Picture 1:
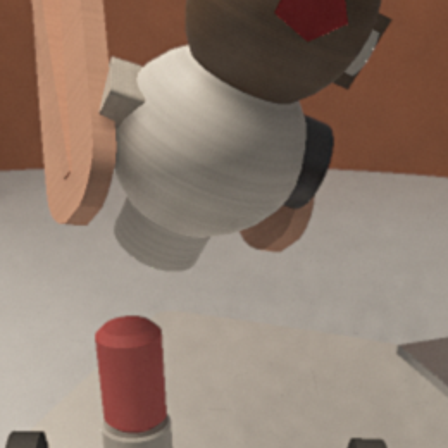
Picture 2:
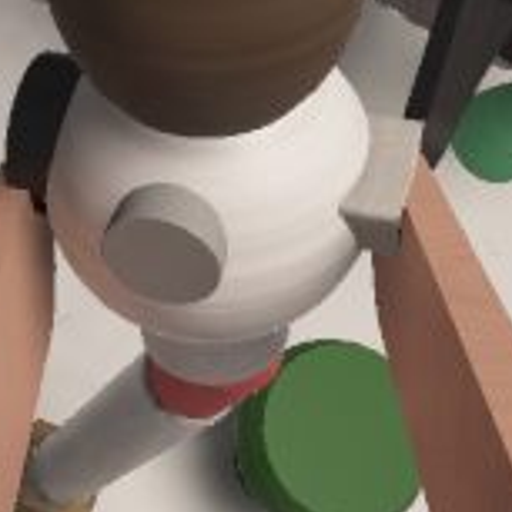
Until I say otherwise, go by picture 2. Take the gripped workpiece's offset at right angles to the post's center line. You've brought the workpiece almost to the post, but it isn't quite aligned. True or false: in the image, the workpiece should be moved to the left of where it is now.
False

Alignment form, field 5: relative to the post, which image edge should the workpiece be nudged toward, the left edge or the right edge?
Right edge

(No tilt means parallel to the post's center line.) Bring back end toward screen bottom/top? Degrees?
Toward screen bottom, 24.8°

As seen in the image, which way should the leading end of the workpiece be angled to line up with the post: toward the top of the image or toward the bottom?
top

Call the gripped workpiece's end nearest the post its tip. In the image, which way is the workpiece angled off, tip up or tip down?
Tip down

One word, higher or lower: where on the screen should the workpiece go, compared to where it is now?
higher

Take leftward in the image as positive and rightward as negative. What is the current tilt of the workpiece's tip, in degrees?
-16.4°
